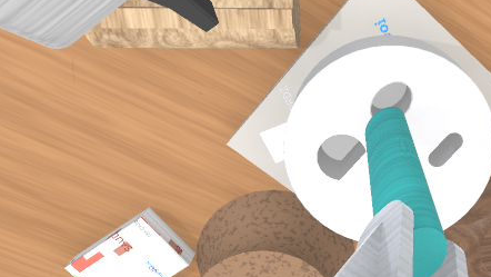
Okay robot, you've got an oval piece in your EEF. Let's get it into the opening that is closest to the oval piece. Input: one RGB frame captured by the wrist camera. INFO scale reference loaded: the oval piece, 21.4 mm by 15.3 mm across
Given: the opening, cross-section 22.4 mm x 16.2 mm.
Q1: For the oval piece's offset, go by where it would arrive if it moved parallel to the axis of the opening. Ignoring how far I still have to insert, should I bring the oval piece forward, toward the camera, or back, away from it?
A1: I should bring it forward.
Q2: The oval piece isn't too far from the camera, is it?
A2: Yes, it is.
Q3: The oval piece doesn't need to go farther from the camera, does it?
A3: No, it doesn't.
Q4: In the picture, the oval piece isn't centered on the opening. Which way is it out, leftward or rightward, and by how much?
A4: Leftward, 5 mm
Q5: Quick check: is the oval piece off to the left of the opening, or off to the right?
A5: It's off to the left.
